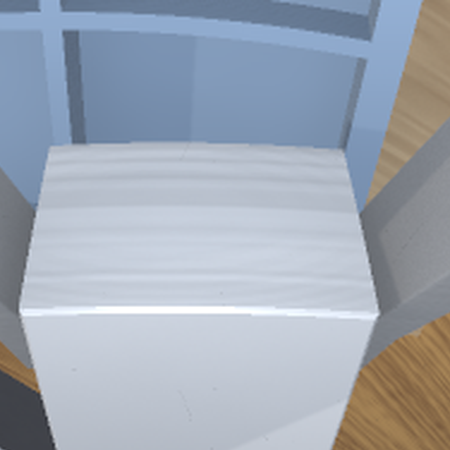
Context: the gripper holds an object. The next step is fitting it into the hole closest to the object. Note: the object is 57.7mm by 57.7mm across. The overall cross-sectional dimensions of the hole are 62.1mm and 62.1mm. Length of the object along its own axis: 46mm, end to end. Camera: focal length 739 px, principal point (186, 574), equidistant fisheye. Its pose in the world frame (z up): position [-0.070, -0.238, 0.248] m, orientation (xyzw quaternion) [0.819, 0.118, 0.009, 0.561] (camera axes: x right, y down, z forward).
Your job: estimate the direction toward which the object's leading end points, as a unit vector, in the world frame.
[-0.12, -0.01, -0.99]
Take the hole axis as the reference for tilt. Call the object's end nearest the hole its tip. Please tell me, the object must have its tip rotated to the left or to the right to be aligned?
To the right.
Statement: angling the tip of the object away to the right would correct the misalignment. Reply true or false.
true
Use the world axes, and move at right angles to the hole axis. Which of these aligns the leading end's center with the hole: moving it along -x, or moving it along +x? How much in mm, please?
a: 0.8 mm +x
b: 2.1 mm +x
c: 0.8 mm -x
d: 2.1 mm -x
d
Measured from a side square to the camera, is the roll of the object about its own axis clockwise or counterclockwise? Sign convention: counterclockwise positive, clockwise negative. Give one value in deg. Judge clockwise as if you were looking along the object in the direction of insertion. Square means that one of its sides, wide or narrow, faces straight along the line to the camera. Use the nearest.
-1.7
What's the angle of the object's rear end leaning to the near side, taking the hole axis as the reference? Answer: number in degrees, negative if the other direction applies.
0.0
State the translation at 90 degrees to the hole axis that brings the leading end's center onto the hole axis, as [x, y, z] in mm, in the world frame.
[-2.1, 12.2, 0.0]
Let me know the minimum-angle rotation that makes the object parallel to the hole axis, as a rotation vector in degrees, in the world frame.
[1, -7, 0]
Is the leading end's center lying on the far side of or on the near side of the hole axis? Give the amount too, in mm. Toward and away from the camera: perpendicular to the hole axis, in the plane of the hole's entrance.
12.4 mm to the far side
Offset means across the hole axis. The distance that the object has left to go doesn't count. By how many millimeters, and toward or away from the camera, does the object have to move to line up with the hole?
12.4 mm toward the camera.
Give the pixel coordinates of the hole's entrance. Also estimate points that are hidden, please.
(205, 153)
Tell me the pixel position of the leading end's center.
(194, 242)
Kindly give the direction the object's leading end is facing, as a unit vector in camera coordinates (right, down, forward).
[0.00, -0.93, 0.36]
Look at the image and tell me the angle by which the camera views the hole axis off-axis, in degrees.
35.7
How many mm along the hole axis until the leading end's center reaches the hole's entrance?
18.5 mm
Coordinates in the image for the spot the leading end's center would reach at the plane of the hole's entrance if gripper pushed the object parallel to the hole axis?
(202, 193)
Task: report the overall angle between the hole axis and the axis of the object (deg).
6.8
